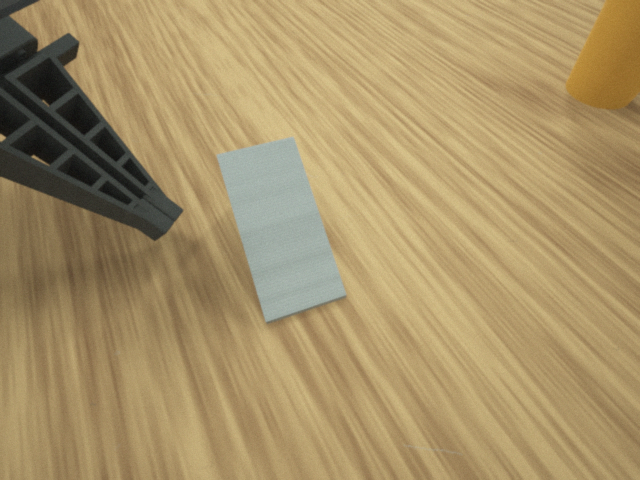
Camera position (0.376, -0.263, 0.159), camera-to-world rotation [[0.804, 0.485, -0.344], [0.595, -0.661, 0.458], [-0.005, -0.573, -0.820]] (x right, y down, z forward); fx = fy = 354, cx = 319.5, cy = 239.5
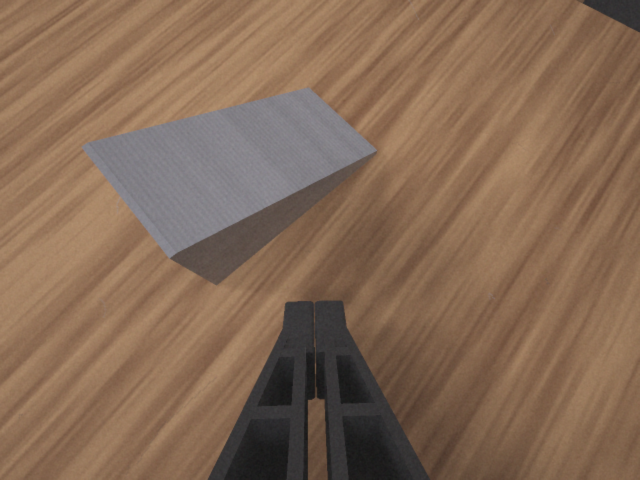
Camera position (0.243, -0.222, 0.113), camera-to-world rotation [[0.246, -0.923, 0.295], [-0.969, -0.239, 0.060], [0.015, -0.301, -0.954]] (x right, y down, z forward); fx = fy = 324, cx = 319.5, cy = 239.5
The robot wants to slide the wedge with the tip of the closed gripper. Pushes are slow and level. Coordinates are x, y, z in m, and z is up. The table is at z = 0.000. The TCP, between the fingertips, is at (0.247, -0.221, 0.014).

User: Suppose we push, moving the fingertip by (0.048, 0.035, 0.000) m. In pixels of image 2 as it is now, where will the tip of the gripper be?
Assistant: (250, 158)

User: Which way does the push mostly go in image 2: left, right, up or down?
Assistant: up

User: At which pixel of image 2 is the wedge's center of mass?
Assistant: (236, 180)

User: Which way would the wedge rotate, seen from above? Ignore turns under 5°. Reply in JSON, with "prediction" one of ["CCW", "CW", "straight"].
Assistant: {"prediction": "CCW"}

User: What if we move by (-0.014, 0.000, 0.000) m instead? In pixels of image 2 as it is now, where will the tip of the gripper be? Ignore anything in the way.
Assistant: (302, 373)

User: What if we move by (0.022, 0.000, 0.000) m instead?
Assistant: (333, 253)

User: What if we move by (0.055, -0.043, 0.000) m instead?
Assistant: (479, 192)
